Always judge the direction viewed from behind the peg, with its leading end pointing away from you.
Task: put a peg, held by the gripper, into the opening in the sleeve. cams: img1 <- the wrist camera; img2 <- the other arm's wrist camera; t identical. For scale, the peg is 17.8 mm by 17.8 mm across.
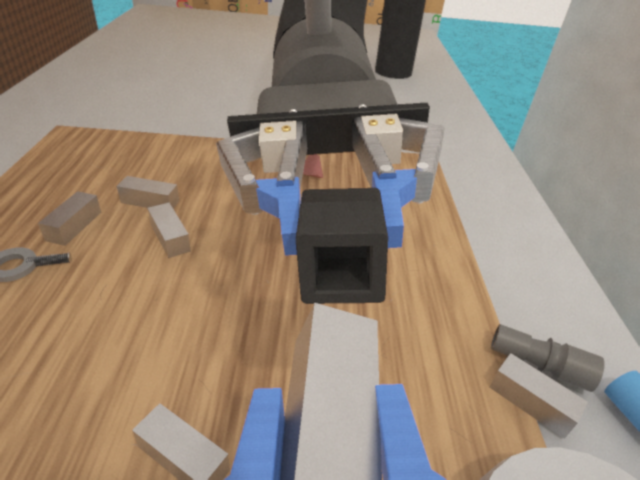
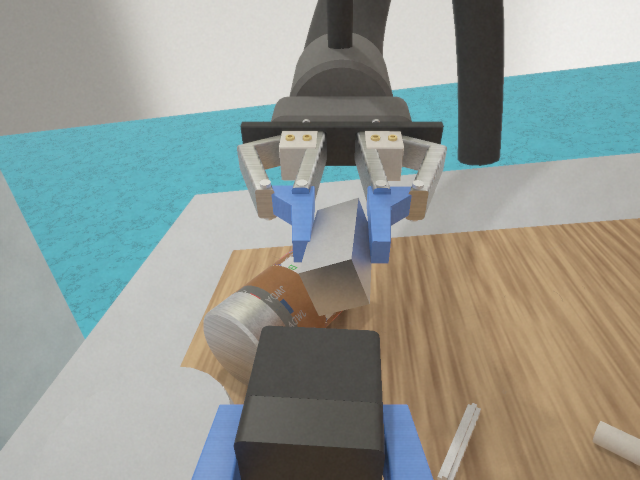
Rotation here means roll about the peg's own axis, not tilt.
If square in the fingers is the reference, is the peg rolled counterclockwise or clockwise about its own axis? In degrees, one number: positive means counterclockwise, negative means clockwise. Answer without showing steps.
-21.0
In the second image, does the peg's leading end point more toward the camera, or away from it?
toward
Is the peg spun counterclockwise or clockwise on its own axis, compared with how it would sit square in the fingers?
clockwise
